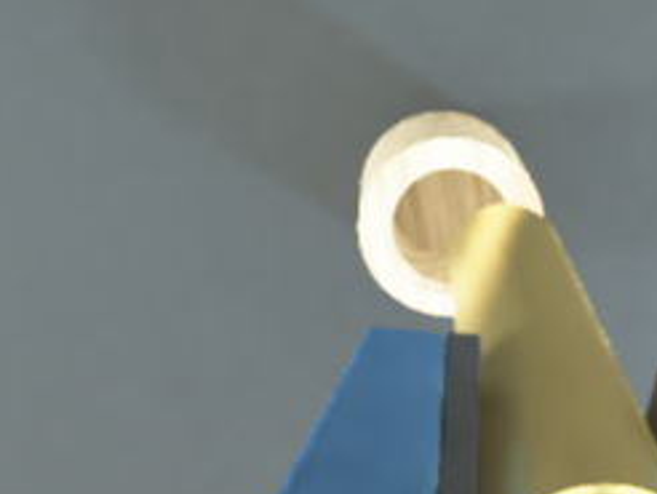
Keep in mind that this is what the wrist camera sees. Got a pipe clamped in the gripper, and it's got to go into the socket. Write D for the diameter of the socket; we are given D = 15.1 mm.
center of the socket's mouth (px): (453, 229)
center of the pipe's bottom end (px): (506, 259)
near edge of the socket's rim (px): (435, 171)
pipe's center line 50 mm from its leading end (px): (555, 436)
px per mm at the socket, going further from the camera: 7.9
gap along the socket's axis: 9.9 mm
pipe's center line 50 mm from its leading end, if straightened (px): (576, 453)
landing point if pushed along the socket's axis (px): (498, 236)

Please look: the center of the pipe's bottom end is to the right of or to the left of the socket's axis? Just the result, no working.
right

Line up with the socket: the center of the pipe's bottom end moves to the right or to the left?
left

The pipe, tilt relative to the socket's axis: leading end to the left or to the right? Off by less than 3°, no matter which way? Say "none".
none

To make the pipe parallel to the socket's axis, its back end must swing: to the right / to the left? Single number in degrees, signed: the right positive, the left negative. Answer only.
1.4

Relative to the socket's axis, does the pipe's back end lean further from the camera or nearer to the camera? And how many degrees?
nearer, 2.1°

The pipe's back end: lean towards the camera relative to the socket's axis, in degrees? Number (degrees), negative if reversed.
2.1

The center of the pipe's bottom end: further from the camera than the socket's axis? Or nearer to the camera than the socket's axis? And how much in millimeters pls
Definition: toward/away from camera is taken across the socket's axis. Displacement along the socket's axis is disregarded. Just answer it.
further, 2.5 mm
